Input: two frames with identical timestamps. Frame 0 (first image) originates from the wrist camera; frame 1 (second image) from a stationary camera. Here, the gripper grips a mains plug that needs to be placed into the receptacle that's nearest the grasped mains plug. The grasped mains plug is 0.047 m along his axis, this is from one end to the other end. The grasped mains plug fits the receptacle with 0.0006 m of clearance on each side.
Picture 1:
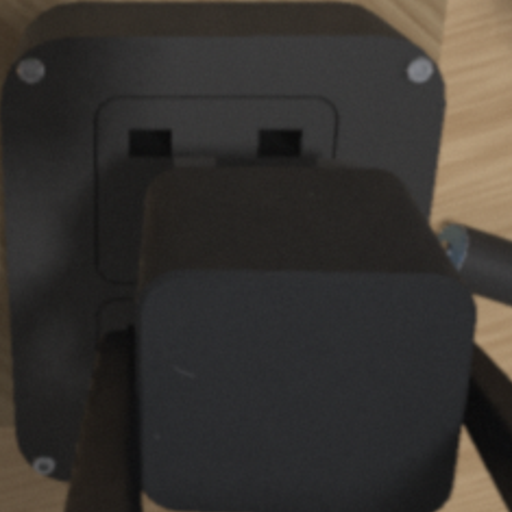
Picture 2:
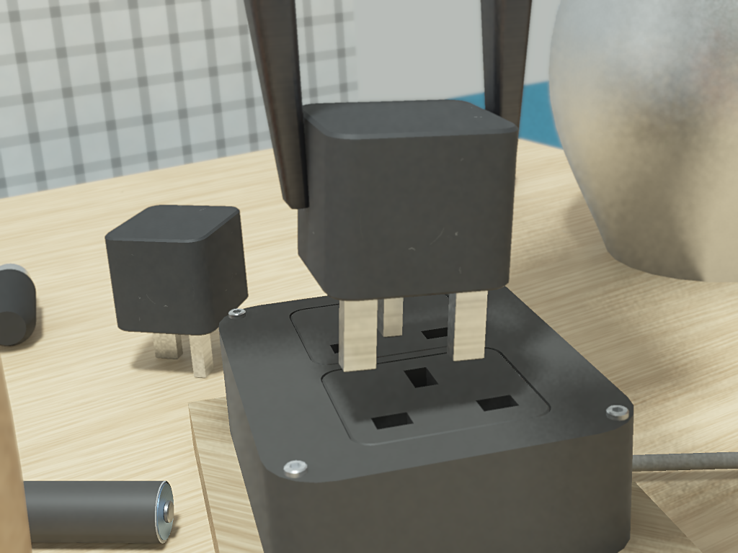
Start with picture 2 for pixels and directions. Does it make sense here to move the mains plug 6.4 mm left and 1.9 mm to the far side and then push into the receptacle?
No. That move goes the wrong way. Swing the mains plug's tail end 4.1 degrees left, pivoting on its tip. Move the mains plug 6.4 mm right and 1.9 mm to the far side. Then slide it straight in.

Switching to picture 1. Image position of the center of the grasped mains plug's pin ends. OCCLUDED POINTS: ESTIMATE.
(262, 222)

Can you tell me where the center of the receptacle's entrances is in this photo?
(212, 193)

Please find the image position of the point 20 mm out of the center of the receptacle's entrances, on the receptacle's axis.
(227, 247)

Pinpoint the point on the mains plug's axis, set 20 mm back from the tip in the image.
(274, 285)

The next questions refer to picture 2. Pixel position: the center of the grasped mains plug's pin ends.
(397, 344)

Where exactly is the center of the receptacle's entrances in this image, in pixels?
(431, 391)

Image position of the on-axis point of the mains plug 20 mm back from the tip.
(400, 250)

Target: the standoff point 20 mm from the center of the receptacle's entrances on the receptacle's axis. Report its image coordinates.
(427, 302)

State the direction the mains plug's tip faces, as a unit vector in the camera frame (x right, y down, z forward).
[-0.02, 0.95, 0.32]

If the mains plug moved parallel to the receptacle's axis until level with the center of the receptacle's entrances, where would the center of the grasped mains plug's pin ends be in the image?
(400, 397)

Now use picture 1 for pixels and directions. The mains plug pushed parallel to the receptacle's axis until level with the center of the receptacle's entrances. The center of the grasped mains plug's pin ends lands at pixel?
(251, 192)

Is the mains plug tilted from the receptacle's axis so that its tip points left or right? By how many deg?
Right, 4.1 degrees
